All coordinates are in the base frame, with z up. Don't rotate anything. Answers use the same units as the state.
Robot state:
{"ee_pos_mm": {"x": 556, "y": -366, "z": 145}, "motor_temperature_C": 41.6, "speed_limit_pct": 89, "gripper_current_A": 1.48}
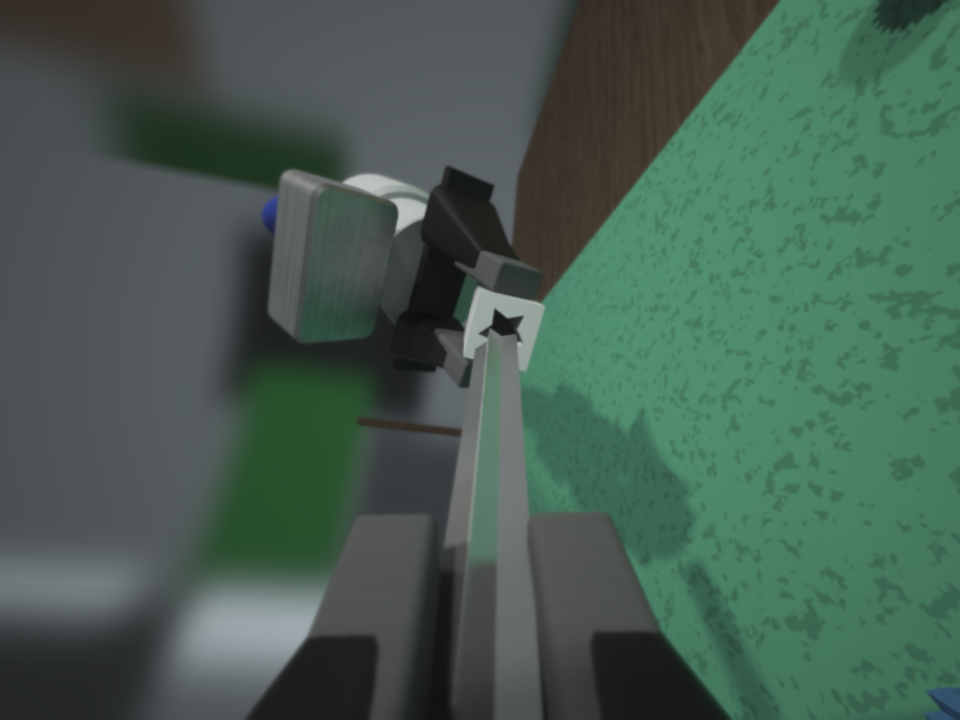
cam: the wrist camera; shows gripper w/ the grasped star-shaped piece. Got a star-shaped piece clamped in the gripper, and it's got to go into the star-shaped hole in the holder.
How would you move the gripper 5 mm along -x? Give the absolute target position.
{"x": 551, "y": -366, "z": 145}

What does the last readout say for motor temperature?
41.6 C
